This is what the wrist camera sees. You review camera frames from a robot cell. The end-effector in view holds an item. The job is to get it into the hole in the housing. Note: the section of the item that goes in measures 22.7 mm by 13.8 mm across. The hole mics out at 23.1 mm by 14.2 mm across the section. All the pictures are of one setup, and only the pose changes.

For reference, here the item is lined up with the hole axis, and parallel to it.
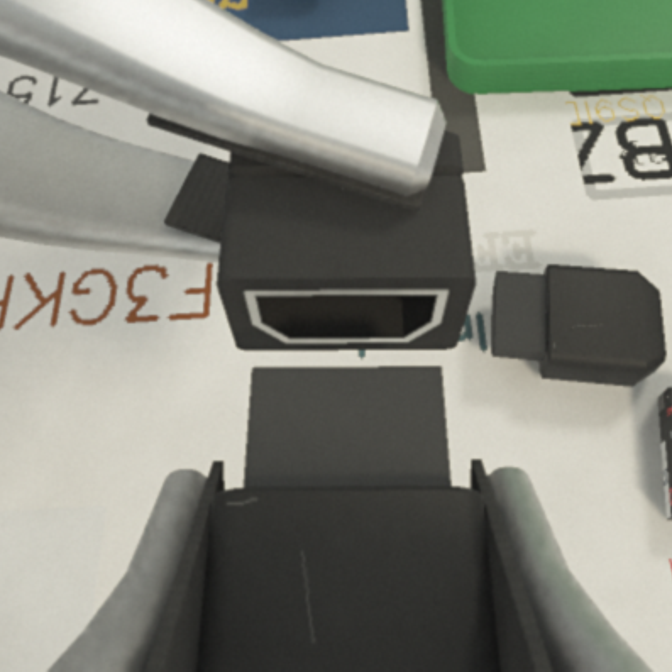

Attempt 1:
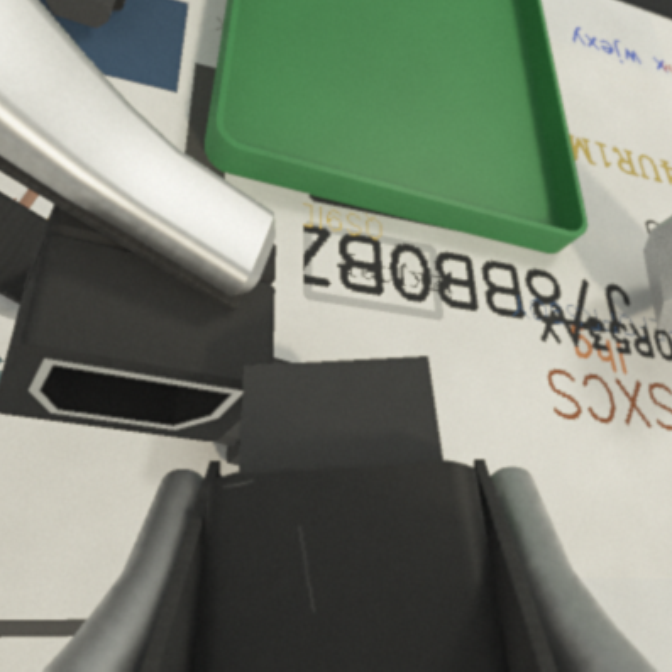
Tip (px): (337,386)
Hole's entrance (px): (131,399)
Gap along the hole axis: 1 mm

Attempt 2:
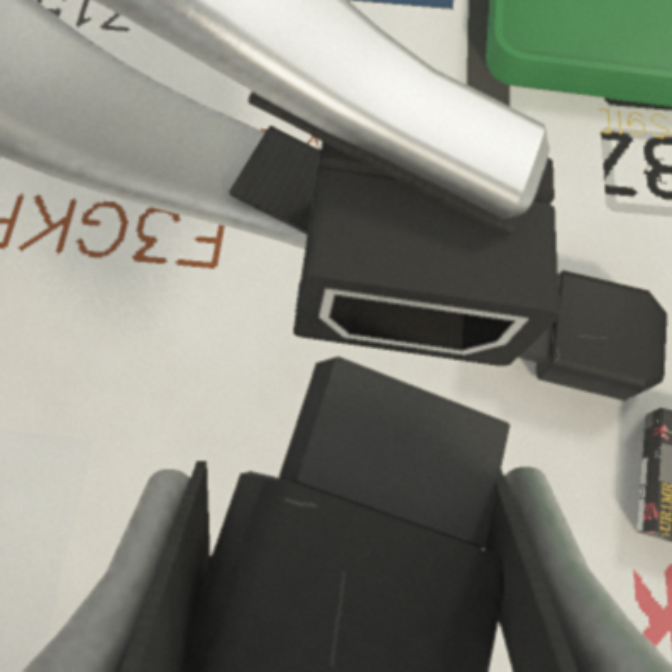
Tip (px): (402,392)
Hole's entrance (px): (415,325)
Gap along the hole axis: 10 mm

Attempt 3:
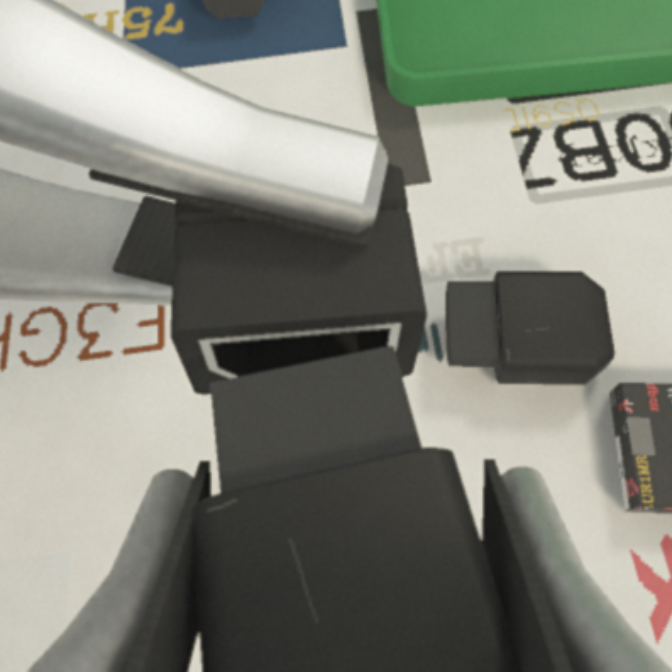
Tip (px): (306,388)
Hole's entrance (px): (302,356)
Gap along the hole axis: 5 mm

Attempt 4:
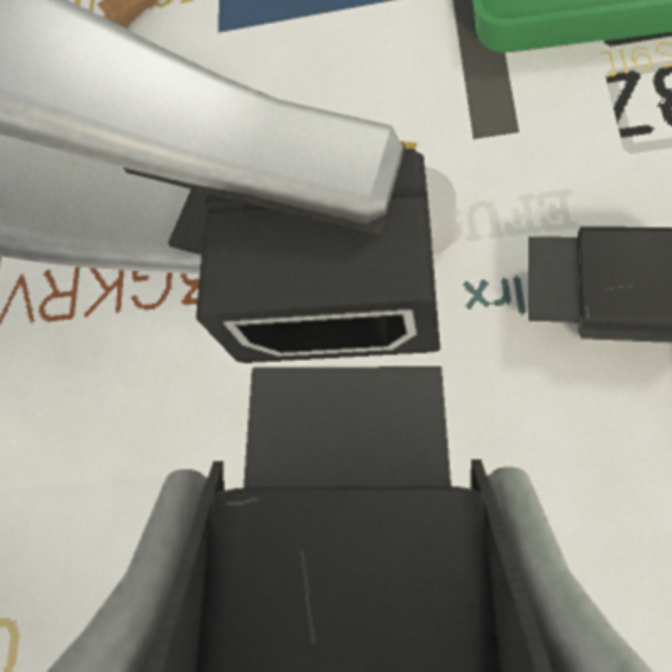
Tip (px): (346,385)
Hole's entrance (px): (326,335)
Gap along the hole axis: 9 mm

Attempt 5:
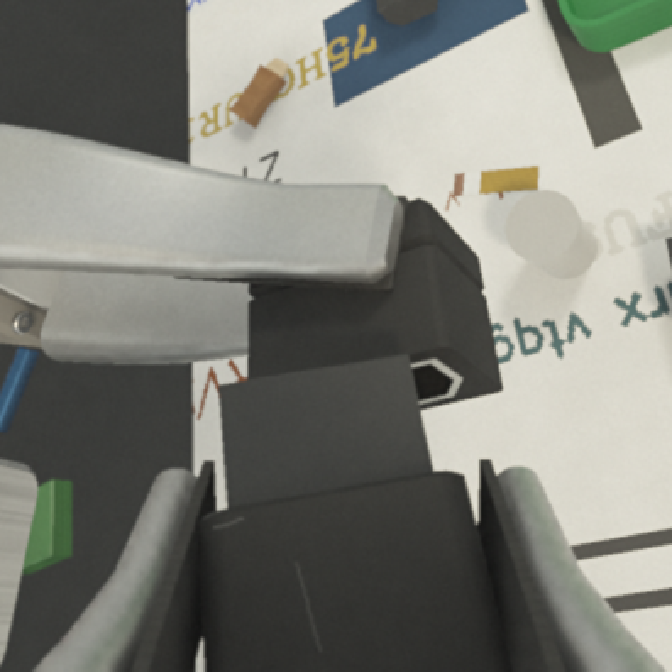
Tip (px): (316,386)
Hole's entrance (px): (377,394)
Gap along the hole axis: 4 mm

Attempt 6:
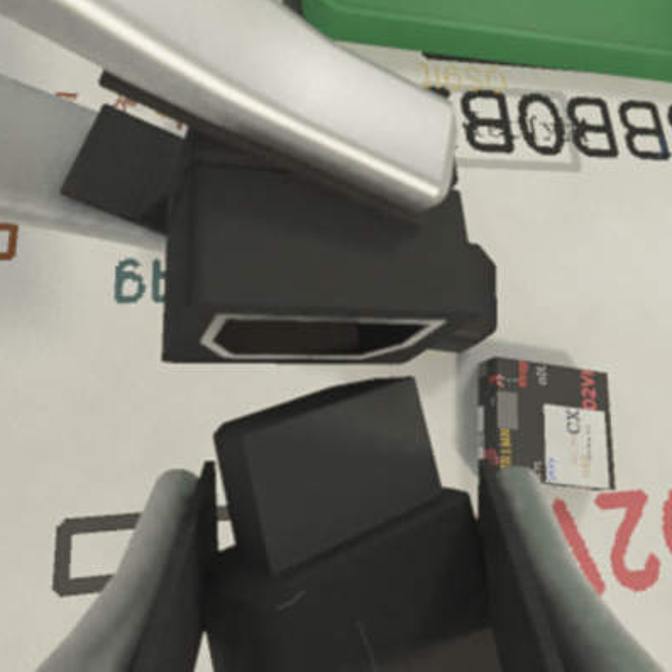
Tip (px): (305,403)
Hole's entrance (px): (314,339)
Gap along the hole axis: 6 mm

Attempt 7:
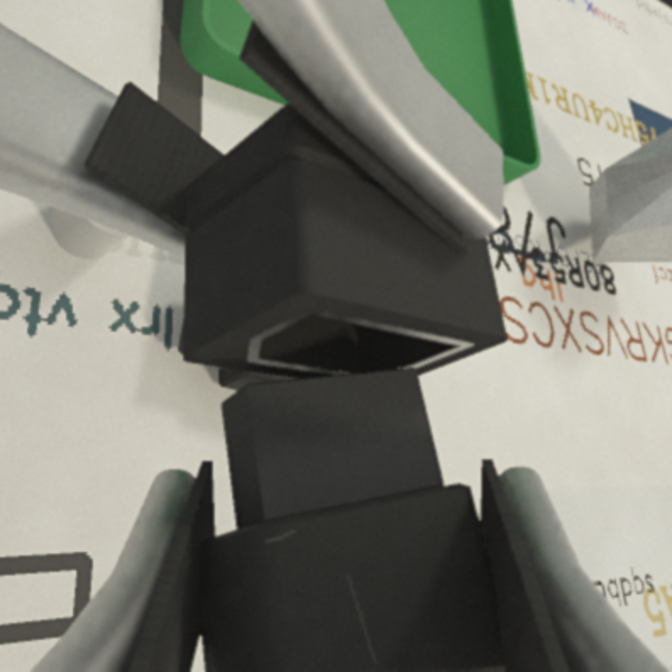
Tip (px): (311,389)
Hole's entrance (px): (350,350)
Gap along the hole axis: 2 mm
